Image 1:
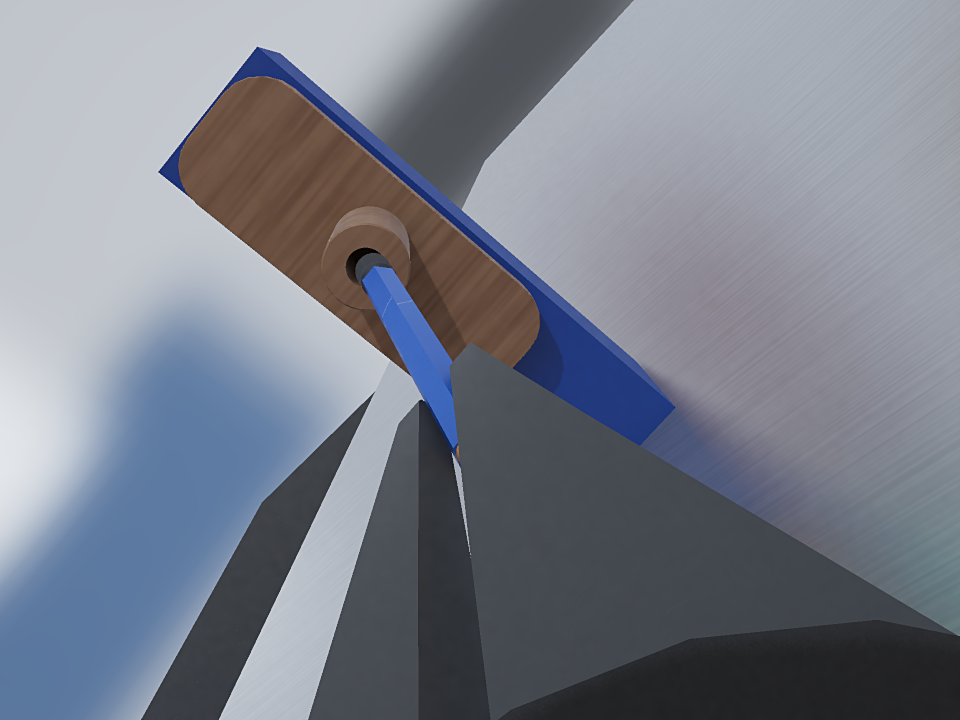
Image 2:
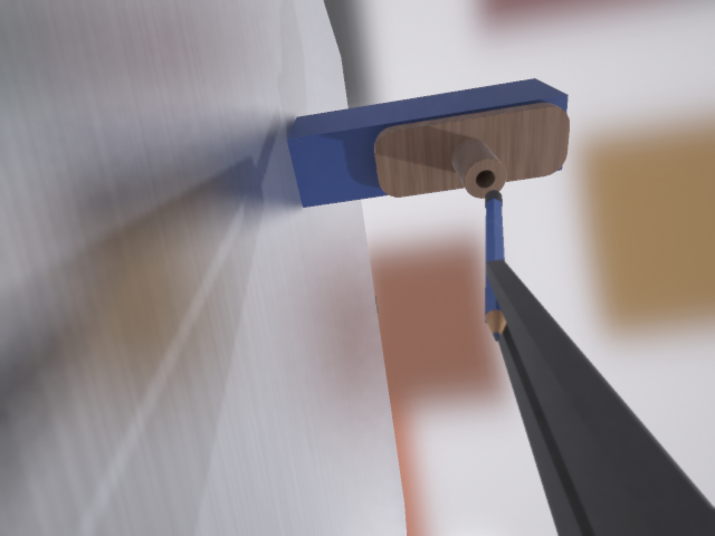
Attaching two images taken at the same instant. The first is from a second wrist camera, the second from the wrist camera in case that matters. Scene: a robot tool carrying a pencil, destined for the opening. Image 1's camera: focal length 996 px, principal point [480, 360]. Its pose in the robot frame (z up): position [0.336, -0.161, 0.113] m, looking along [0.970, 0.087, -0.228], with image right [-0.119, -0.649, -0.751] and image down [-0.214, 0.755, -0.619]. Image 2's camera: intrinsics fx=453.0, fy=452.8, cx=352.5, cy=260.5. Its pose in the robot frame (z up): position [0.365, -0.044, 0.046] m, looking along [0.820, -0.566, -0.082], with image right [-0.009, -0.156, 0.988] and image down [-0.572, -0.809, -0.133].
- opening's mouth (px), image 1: [365, 267]
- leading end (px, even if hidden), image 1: [372, 268]
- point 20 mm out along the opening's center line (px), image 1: [362, 284]
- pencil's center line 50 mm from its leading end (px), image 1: [427, 362]
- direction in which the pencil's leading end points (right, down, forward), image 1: [-0.27, -0.38, 0.88]
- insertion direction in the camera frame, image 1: [-0.08, -0.26, 0.96]
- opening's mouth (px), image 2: [485, 179]
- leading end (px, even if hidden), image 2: [493, 196]
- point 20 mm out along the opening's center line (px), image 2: [497, 196]
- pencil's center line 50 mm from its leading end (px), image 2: [494, 260]
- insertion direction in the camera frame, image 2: [0.00, -0.52, 0.86]
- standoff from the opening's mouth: 13.8 mm
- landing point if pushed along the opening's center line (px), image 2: [485, 184]
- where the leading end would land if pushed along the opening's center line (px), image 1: [373, 257]

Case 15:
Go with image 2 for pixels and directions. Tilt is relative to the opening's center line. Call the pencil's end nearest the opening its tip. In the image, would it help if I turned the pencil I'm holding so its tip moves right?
No

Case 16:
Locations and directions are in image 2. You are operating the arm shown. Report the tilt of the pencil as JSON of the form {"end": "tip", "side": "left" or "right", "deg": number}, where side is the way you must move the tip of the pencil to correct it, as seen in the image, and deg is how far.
{"end": "tip", "side": "left", "deg": 14}

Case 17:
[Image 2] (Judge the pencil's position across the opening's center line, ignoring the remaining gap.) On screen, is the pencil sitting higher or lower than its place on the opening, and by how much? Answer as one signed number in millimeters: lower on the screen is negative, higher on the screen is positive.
-2.8 mm

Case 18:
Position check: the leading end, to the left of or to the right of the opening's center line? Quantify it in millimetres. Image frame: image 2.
right, 0.5 mm

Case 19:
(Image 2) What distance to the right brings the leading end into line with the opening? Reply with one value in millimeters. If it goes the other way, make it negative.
-0.5

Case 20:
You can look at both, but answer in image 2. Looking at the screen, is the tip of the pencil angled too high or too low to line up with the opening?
Too high
